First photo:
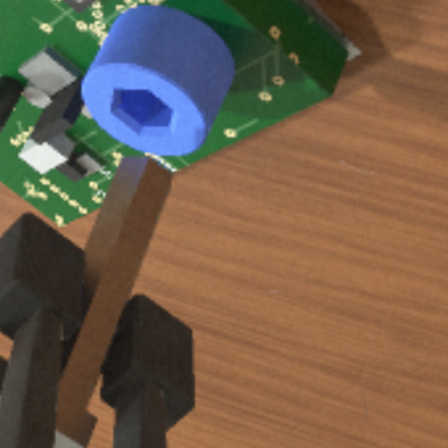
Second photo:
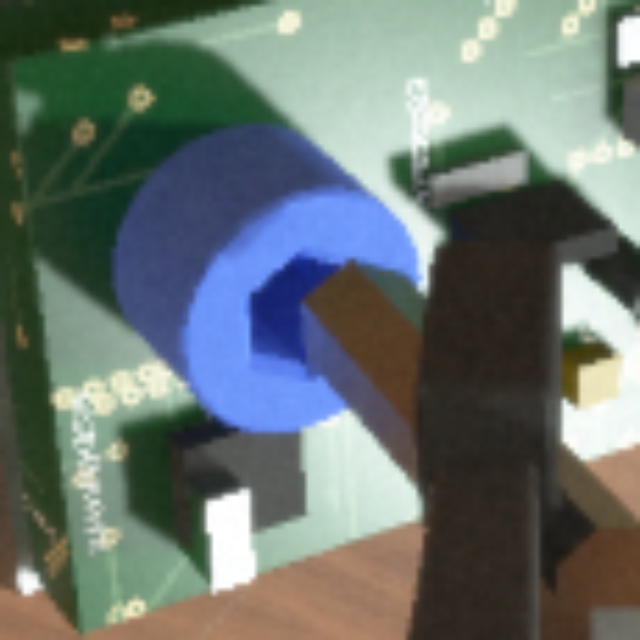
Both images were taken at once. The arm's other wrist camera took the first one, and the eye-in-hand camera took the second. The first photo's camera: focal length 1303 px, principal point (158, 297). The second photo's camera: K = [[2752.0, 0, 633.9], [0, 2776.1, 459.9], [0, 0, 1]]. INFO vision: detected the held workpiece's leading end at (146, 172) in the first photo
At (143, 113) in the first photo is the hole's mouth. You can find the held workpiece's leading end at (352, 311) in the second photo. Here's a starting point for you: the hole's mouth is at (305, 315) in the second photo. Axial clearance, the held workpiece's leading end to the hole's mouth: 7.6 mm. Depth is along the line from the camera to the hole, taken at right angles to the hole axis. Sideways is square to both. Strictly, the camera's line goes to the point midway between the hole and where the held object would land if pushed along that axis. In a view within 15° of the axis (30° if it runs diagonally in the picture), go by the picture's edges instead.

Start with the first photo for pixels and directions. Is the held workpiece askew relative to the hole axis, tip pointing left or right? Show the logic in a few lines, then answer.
Tip at (146, 172)
30 mm back along its center line: (76, 351)
If it were straight, that would be at (62, 351)
The difference has a component of 12.2 px right
At about 7.88 px/mm, that's 12.2 / 7.88 = 1.5 mm
Its tail end leans asin(1.5 / 30) = 3° that way, so its tip points left
Answer: left

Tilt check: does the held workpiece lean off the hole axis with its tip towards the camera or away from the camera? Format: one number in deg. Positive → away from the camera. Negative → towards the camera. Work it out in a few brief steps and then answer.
If it were straight, the held workpiece would be seen about 57° from end-on
It's seen about 54° from end-on
Its tail end leans 57 - 54 = 3° towards the camera, so its tip points away from the camera
Answer: 3

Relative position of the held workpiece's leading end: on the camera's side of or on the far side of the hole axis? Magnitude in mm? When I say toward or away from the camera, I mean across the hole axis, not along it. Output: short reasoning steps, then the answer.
The first photo: tip at (146, 172), hole at (143, 113)
The second photo: tip at (352, 311), hole at (305, 315)
Let g be the gap along the axis, d the offset away from the first photo's camera, and s the offset to the right in the first photo
s ≈ 3.9 mm
In the first photo it looks 7.1 mm out along the axis: 0.82 g + 0.57 d - 0.01 s = 7.1
In the second photo it looks -2.4 mm across the axis (down is positive): -0.97 d - 0.22 s = -2.4
Solving: g = 7.6 mm, d = 1.6 mm
Answer: far side, 1.6 mm

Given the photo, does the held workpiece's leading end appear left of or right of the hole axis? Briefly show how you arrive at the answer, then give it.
Tip at (146, 172), hole at (143, 113)
Gap along the axis ≈ 7.6 mm
Pushed straight in, it lands at (166, 131)
Its miss has a component of 28.0 px right
Scale that way ≈ 7.13 px/mm
Offset = 28.0 / 7.13 = 3.9 mm
Answer: right
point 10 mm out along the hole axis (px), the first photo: (117, 167)
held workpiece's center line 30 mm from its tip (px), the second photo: (552, 536)
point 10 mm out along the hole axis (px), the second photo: (372, 381)
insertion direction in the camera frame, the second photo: [-0.54, -0.48, 0.69]
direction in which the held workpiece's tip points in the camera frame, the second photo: [-0.47, -0.48, 0.74]
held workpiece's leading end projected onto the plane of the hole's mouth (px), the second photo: (301, 263)

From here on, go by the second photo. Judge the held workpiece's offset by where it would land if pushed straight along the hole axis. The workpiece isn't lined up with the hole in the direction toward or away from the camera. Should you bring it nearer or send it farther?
Farther

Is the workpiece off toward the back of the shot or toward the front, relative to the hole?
Toward the front

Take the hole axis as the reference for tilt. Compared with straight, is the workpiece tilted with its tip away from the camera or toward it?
It's tilted with its tip away from the camera.

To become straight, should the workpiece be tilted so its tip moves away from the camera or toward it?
It should be tilted so its tip moves toward the camera.
